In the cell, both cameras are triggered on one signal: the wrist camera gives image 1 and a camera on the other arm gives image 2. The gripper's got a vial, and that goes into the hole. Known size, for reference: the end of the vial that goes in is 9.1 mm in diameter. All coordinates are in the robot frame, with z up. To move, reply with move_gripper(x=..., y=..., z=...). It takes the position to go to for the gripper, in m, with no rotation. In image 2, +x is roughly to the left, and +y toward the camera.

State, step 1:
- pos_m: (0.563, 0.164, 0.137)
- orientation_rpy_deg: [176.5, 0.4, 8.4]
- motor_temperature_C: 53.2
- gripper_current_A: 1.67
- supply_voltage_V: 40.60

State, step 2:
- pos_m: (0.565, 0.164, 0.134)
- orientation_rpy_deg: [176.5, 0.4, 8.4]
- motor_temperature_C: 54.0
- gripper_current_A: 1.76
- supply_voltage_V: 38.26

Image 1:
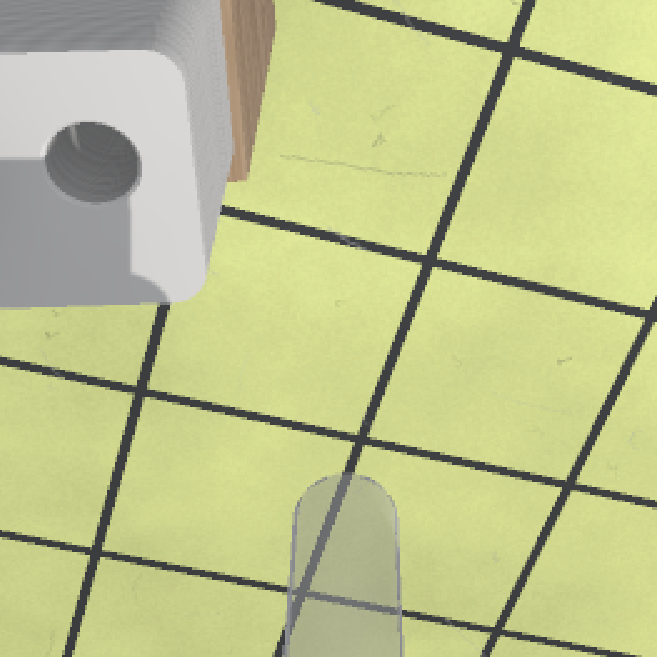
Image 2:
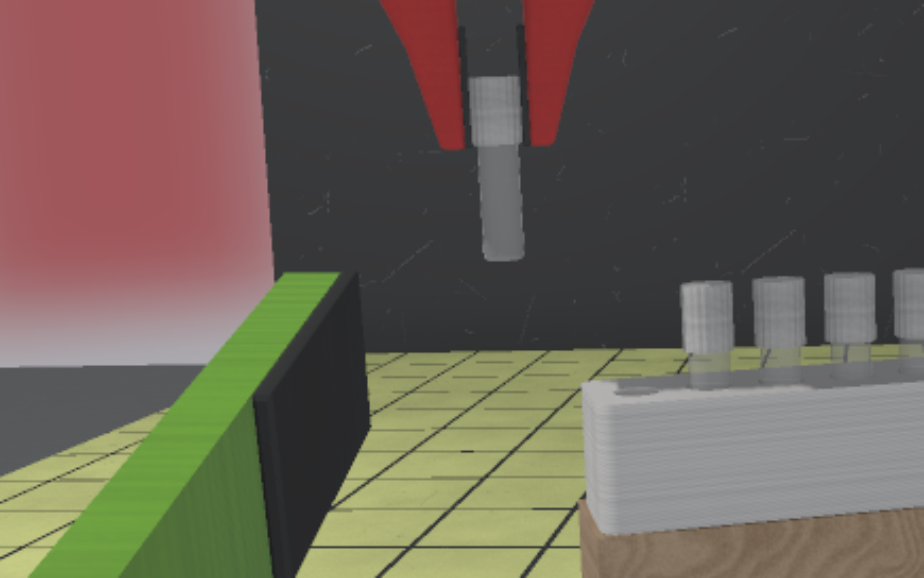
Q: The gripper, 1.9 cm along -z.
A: move_gripper(x=0.565, y=0.164, z=0.115)
